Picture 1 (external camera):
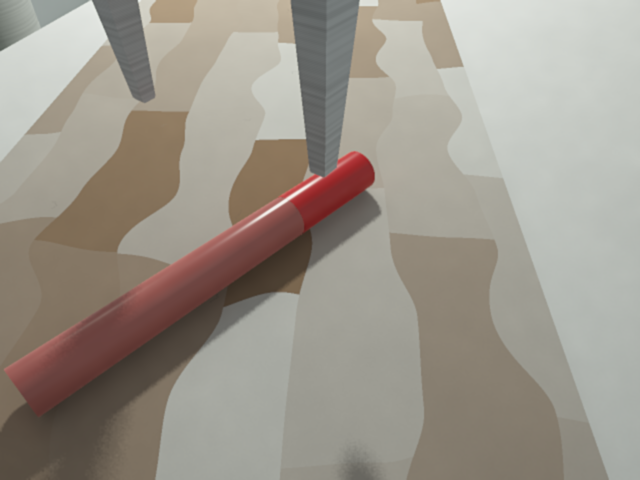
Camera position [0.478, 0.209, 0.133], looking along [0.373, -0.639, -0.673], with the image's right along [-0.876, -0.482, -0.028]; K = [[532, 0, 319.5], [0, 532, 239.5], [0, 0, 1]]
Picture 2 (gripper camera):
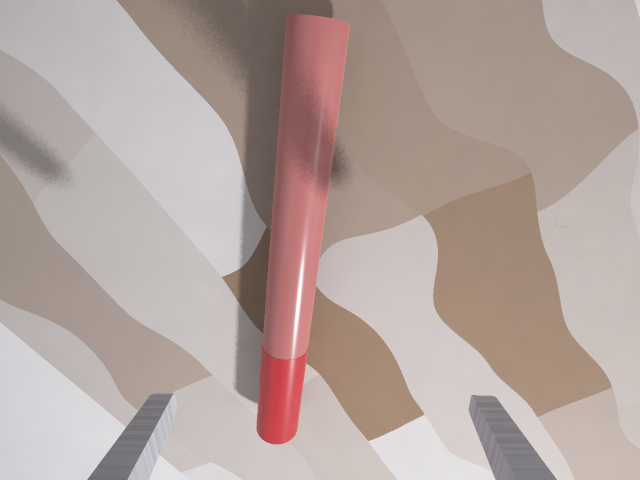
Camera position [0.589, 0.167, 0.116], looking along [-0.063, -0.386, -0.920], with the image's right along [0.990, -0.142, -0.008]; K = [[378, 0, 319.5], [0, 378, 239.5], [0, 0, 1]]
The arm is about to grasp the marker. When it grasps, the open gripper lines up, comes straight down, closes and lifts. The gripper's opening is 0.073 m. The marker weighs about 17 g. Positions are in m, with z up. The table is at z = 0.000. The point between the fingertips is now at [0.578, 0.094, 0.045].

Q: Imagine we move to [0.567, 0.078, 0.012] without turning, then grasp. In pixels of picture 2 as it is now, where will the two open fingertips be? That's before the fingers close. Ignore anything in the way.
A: [193, 364] and [403, 365]

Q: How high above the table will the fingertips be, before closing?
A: 0.012 m

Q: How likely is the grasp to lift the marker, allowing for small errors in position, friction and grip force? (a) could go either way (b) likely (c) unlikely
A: a

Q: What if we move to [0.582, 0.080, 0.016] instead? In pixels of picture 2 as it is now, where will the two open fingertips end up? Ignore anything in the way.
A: [229, 364] and [448, 365]
